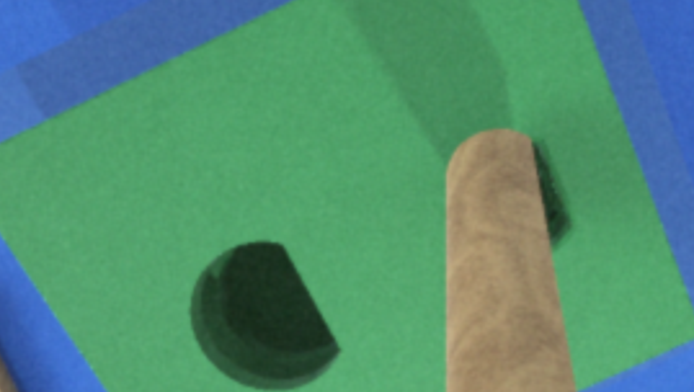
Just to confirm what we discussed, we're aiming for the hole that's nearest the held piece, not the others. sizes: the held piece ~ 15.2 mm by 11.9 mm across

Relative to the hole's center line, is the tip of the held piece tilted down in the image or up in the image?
Up

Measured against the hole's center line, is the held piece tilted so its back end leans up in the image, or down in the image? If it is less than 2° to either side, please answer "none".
Down

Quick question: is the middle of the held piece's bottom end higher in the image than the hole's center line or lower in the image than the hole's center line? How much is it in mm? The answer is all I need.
4 mm higher

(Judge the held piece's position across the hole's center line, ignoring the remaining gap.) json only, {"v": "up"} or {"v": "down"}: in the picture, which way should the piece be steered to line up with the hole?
{"v": "down"}

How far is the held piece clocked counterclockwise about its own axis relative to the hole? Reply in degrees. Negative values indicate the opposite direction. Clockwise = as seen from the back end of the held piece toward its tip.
-23

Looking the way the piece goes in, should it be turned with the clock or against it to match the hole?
Against it

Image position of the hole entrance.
(525, 199)

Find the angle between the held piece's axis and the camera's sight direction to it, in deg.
27

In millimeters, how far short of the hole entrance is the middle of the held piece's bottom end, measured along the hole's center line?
Hard to tell when looking along the axis: probably 5 to 19 mm. A look from the side would help.

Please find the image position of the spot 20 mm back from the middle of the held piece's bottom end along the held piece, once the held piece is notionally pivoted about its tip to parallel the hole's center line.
(511, 191)

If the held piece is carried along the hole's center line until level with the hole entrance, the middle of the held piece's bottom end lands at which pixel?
(495, 174)
